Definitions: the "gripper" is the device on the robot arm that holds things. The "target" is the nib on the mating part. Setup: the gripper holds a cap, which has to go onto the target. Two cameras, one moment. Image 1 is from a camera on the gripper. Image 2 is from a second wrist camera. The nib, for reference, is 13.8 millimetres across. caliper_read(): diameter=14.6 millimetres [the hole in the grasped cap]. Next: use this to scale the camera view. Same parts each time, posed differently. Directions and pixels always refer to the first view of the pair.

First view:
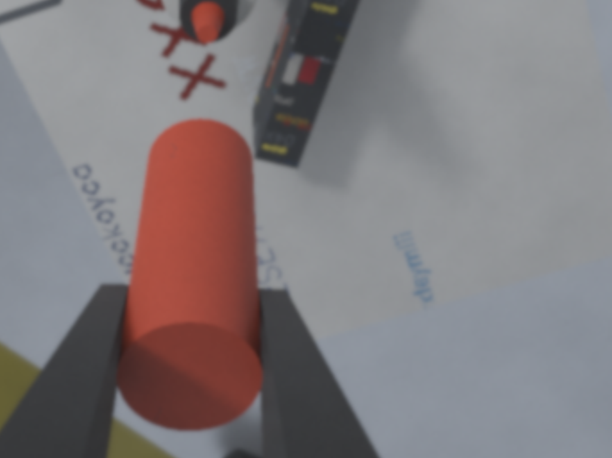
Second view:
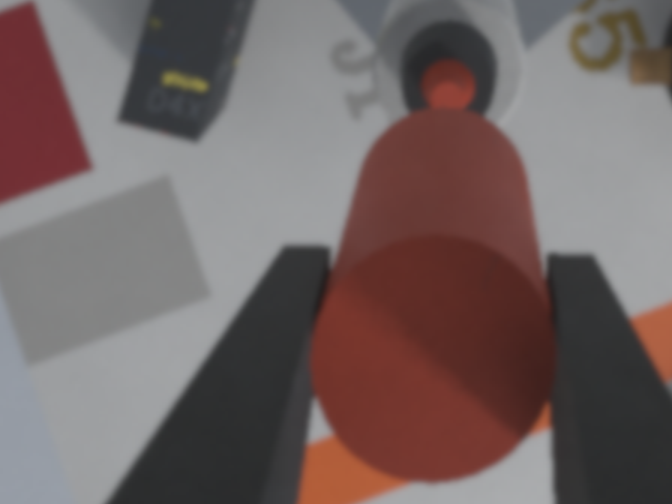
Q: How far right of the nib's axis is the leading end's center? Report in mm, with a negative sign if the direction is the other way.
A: 0

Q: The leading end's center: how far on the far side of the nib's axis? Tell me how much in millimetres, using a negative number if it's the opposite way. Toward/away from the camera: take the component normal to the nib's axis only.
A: 0

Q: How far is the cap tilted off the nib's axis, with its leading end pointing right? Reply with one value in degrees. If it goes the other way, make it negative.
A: 0.0
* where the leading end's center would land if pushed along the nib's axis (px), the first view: (207, 34)

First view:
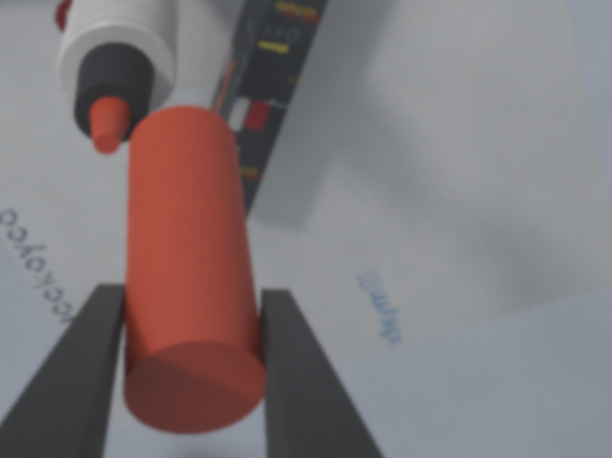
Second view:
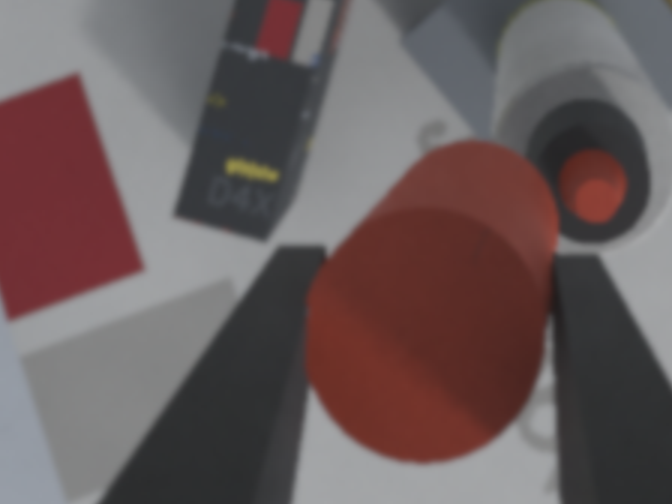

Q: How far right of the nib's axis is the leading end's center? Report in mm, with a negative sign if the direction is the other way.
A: 12

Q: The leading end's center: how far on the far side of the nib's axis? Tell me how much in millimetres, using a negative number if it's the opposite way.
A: -3

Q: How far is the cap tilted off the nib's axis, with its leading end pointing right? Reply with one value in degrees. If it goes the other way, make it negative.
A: -3.1
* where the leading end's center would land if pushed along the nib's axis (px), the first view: (182, 133)
